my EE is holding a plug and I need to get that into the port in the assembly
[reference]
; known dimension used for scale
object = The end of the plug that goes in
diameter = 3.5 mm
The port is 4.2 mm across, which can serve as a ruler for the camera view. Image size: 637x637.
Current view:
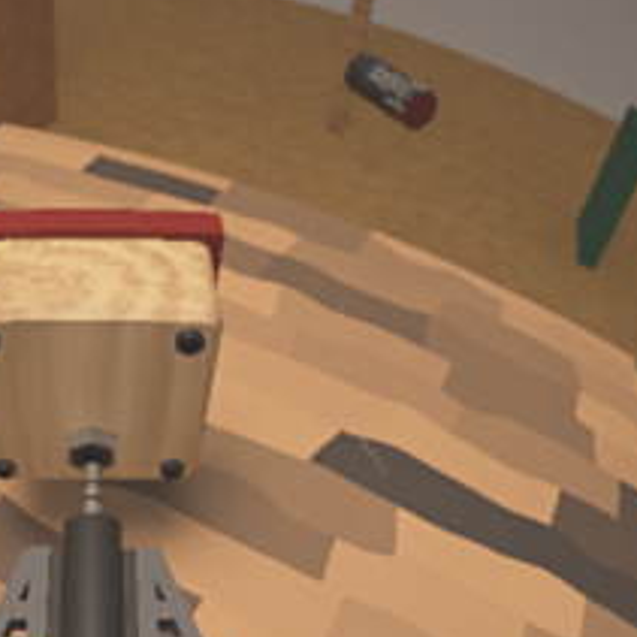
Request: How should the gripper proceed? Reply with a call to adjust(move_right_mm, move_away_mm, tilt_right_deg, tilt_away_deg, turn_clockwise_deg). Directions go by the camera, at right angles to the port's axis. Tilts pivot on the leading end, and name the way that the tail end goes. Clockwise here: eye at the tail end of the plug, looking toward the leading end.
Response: adjust(-0.2, 0.3, 0, 0, 0)
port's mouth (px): (91, 457)
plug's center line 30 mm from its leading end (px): (92, 609)
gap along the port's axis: 2.6 mm
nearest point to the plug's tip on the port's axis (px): (91, 468)
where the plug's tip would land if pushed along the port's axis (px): (92, 456)
